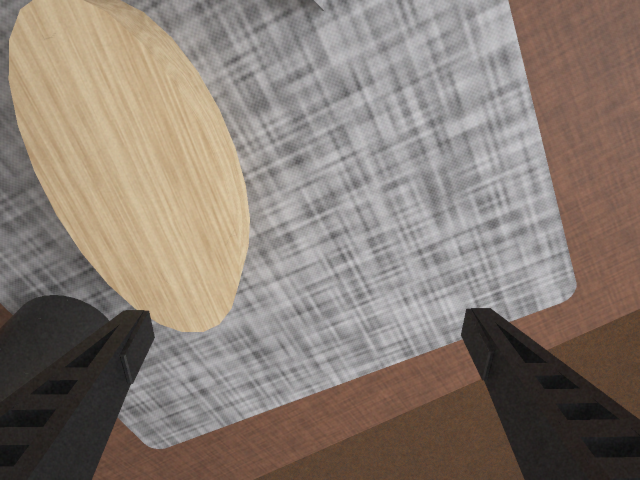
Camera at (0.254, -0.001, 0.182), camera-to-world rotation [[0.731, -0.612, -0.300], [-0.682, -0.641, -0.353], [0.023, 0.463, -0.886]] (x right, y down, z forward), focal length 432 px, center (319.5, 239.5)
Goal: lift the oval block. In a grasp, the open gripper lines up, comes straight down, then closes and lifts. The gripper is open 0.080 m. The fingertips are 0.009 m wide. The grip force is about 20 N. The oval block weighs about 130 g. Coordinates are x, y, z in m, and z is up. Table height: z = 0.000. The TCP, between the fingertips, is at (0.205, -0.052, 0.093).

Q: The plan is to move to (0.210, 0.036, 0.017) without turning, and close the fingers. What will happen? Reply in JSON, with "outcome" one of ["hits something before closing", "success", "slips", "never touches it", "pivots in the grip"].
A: {"outcome": "slips"}

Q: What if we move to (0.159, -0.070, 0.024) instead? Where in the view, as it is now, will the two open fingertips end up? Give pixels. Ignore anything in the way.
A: (170, 305) and (350, 304)

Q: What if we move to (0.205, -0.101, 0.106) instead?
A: (284, 457) and (578, 453)

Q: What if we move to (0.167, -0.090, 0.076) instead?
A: (188, 415) and (418, 413)

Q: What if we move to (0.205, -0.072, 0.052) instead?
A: (235, 283) and (458, 282)
